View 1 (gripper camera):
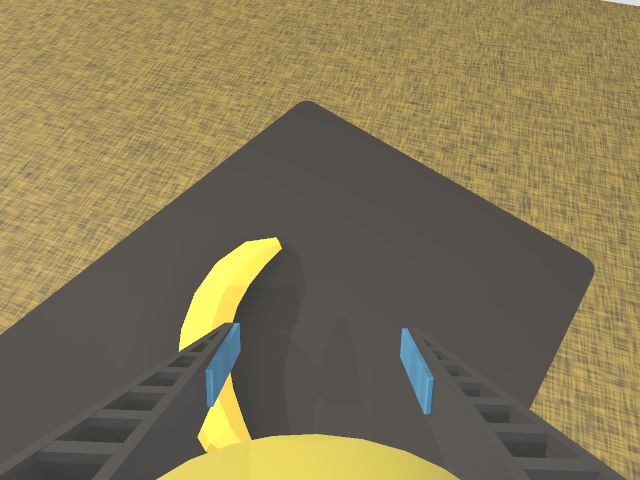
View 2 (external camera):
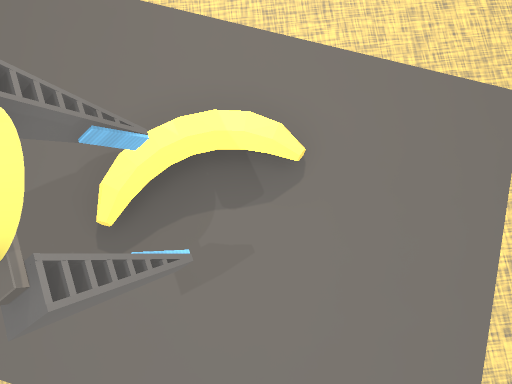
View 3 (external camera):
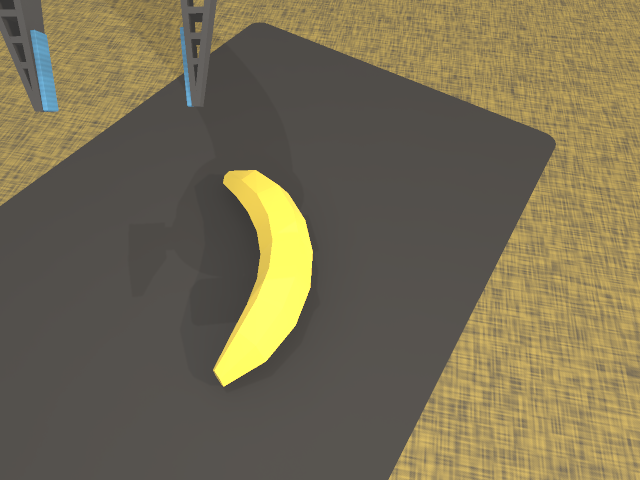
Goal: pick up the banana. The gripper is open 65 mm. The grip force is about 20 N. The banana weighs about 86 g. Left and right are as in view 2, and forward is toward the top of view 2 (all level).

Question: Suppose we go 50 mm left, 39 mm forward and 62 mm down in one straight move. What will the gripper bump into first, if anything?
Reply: Nothing
